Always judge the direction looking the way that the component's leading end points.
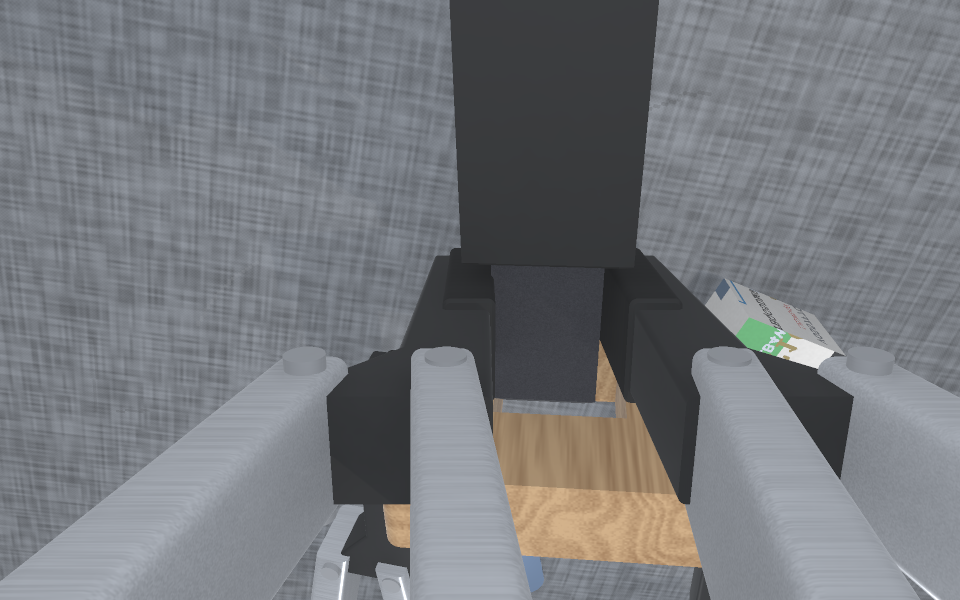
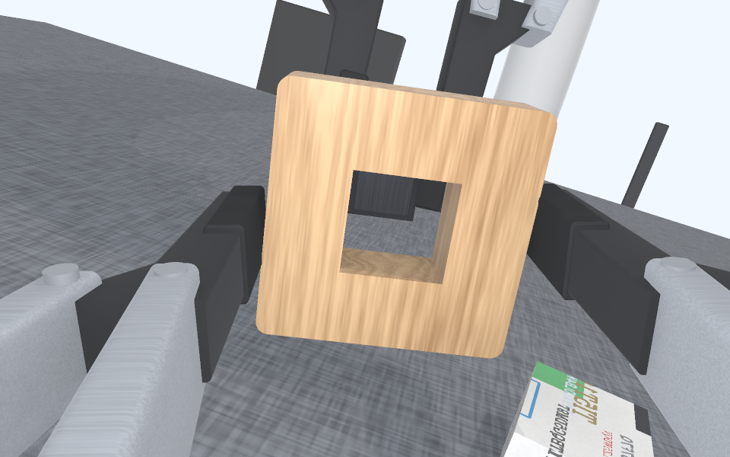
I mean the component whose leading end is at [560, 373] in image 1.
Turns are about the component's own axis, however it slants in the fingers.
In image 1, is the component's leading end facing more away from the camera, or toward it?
Toward
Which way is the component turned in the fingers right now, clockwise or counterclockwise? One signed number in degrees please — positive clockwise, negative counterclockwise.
8
